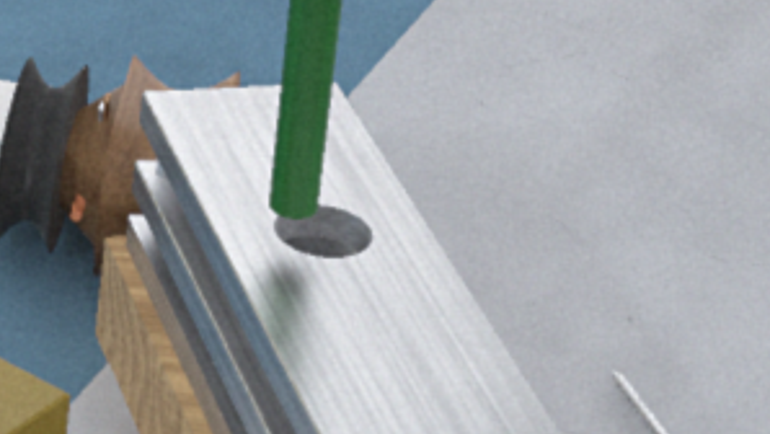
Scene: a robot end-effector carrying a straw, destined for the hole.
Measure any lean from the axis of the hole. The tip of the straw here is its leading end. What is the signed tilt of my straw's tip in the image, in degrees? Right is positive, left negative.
2°
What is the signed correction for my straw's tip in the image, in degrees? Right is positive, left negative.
-2°
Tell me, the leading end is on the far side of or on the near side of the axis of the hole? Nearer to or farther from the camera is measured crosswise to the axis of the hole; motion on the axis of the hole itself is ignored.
Near side
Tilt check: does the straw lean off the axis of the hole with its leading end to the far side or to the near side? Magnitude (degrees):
Far side, 1°
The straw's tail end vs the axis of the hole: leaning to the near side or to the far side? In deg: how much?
Near side, 1°
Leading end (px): [293, 205]
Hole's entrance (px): [323, 230]
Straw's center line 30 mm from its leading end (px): [309, 64]
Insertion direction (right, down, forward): [-0.08, 0.84, 0.54]
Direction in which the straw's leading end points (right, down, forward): [-0.05, 0.83, 0.55]
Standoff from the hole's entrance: 7.7 mm
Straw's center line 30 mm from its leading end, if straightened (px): [314, 63]
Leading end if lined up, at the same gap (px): [328, 196]
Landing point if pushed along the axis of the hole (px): [288, 240]
